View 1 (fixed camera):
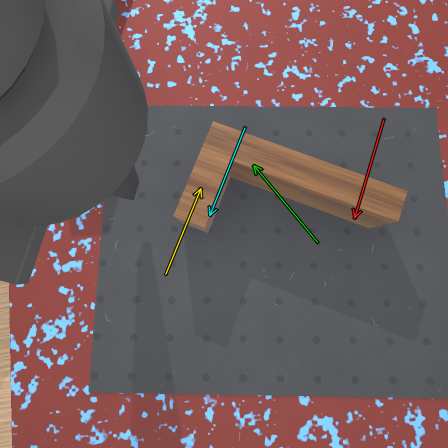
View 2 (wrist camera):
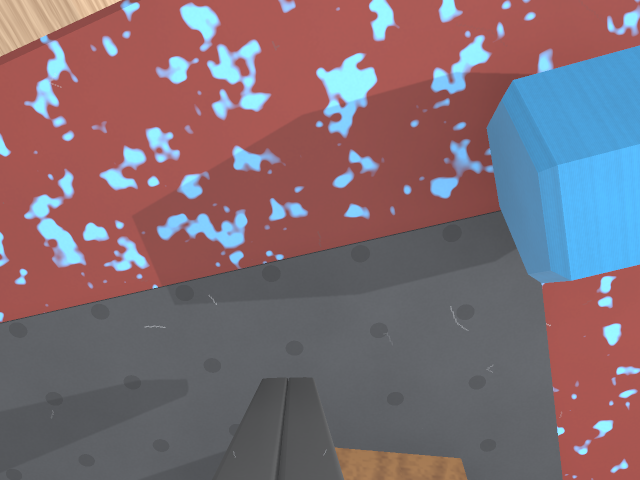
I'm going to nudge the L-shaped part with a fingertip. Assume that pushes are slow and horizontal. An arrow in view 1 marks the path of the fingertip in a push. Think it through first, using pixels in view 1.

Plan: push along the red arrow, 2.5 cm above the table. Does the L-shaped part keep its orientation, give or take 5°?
Center of mass: (272, 182)
Path: (383, 119) to (354, 217)
Looking along the push, its line passes 5.9 cm left of the center of mass.
Pushing on the left turns it clockwise.
Answer: No
